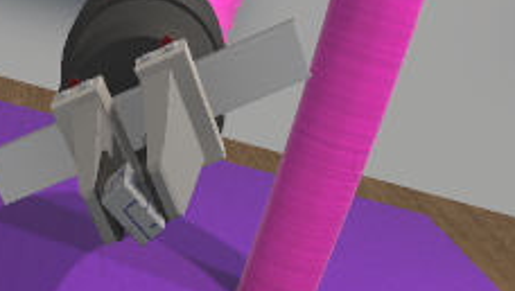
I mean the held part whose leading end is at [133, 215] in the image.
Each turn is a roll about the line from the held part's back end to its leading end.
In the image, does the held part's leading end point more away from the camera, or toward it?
Toward

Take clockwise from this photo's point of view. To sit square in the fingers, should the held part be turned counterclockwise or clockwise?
Clockwise

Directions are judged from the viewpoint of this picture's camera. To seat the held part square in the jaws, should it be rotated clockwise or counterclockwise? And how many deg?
18 degrees clockwise

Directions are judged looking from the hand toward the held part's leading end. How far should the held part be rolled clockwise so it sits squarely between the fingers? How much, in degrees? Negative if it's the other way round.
-18
